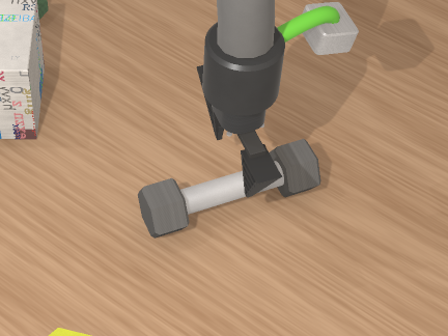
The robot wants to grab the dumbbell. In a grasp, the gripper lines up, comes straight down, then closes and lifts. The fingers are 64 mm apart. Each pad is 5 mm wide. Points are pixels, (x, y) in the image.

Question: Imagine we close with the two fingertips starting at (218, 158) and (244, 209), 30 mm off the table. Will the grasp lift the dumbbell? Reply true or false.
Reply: false
